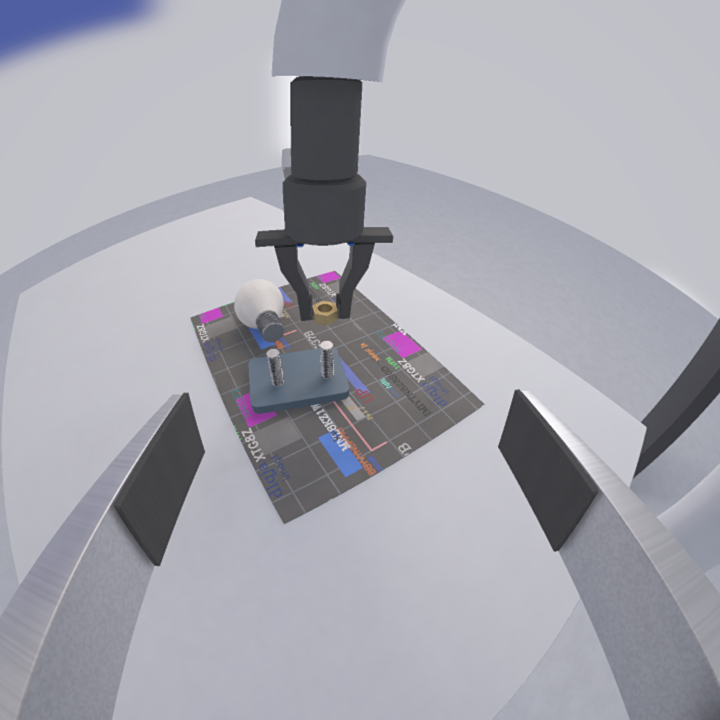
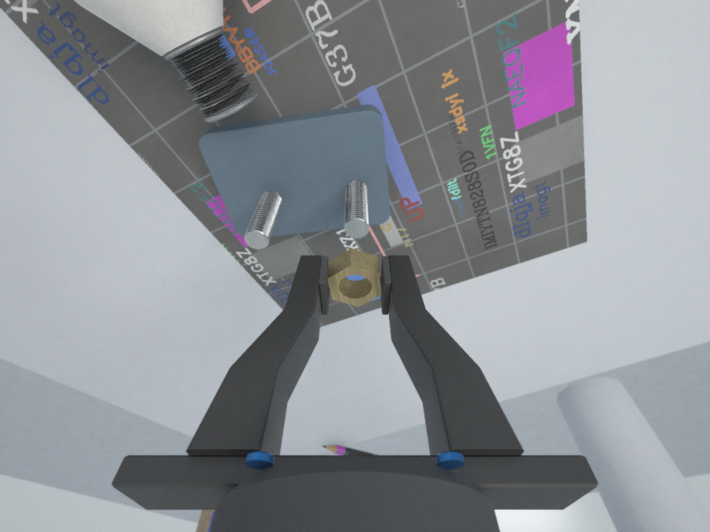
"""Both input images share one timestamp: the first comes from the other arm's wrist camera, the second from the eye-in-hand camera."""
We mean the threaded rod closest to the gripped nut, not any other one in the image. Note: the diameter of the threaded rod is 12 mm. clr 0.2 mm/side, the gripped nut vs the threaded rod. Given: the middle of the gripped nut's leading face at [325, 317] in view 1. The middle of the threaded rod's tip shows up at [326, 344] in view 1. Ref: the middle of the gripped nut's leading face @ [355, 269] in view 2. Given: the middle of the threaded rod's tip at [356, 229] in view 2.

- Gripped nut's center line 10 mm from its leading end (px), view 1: [324, 308]
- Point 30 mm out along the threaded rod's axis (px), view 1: [326, 318]
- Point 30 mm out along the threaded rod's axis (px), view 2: [357, 271]
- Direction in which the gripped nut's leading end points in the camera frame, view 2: [0.00, -0.65, 0.76]
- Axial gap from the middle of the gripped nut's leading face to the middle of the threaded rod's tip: 29.9 mm
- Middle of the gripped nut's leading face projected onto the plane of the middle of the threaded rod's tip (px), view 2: [355, 227]
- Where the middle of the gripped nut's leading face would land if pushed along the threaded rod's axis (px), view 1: [325, 344]
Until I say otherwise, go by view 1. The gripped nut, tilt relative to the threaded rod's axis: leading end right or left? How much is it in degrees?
0.0 degrees
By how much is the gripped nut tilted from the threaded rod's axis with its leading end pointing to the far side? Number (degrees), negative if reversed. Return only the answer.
0.0
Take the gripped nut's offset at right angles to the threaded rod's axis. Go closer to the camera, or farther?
Closer.
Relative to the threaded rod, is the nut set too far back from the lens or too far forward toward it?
Too far back from the lens, 1.0 mm.
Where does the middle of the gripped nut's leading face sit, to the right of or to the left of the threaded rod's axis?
Left
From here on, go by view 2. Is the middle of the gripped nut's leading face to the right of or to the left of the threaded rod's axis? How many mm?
Left, 0.8 mm
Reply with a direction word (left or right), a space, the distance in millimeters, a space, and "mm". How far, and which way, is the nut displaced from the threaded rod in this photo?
left 0.8 mm
